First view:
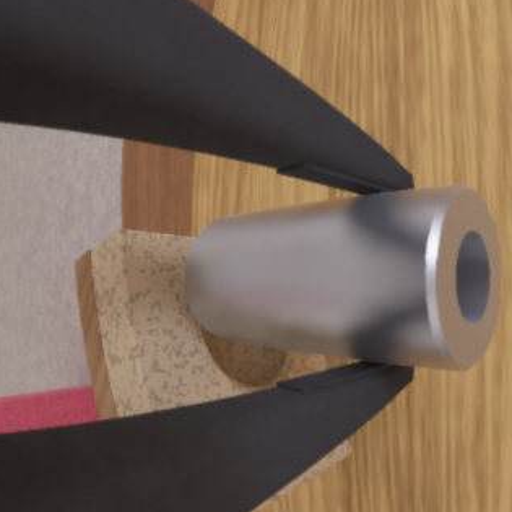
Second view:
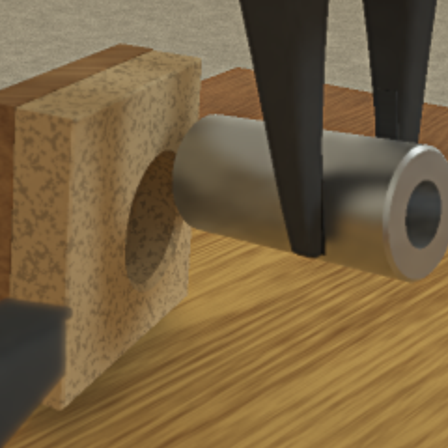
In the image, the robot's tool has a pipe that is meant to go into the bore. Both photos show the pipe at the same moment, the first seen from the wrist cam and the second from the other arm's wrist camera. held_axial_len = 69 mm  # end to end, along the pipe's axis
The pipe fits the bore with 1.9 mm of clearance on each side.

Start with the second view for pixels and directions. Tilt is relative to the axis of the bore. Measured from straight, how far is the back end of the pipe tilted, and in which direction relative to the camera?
19°, toward the camera

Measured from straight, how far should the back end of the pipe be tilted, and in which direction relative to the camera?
19°, away from the camera

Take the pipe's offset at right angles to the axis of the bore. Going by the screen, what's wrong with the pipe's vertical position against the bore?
It's high

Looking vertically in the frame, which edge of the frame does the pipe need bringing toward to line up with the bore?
The bottom edge

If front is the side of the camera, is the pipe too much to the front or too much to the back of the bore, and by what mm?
Too much to the back, 6 mm.

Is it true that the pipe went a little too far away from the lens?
Yes
